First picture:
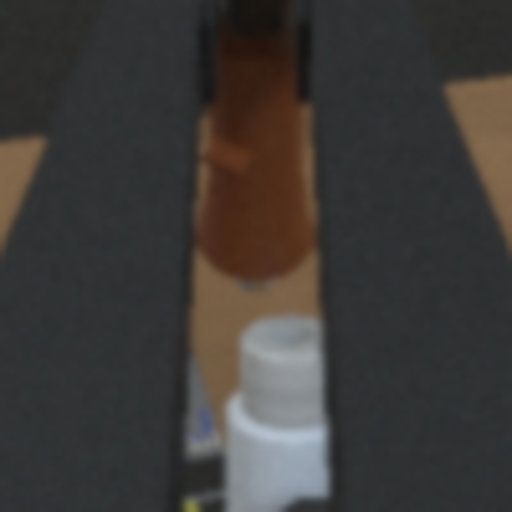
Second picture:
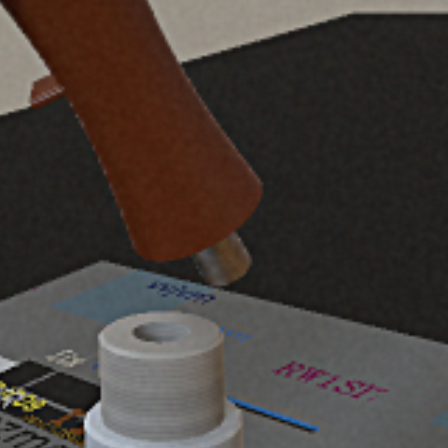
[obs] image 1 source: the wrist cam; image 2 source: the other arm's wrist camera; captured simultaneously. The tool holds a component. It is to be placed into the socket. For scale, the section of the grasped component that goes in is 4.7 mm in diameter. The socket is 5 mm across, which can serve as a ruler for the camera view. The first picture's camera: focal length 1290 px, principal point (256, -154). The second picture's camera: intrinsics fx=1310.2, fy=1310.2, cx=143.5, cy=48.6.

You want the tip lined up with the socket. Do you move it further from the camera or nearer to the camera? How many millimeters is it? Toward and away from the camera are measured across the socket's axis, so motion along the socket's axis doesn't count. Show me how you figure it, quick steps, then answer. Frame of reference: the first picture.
The first picture: tip at (256, 276), socket at (292, 335)
The second picture: tip at (228, 270), socket at (161, 331)
Let g be the gap along the axis, d the offset away from the first picture's camera, and s the offset to the right in the first picture
s ≈ -3.9 mm
In the first picture it looks 6.2 mm out along the axis: 0.92 g + 0.39 d + 0.01 s = 6.2
In the second picture it looks 6.3 mm across the axis (right is positive): 0.9 d + 0.44 s = 6.3
Solving: g = 3.0 mm, d = 8.9 mm
=> Nearer, 8.9 mm
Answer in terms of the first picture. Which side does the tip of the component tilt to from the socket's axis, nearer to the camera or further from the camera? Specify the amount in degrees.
Further, 28 degrees
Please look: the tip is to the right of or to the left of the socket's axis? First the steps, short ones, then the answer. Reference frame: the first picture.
Tip at (256, 276), socket at (292, 335)
Gap along the axis ≈ 2.9 mm
Pushed straight in, it lands at (256, 301)
Its miss has a component of 35.6 px to the left
Scale that way ≈ 9.16 px/mm
Offset = 35.6 / 9.16 = 3.9 mm
=> Left
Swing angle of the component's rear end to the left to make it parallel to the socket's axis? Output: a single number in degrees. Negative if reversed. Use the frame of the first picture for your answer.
1
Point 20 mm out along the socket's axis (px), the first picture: (290, 147)
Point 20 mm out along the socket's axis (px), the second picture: (154, 104)
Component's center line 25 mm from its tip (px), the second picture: (103, 44)
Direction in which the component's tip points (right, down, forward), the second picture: [0.45, 0.83, 0.34]
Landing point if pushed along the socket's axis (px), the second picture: (228, 301)
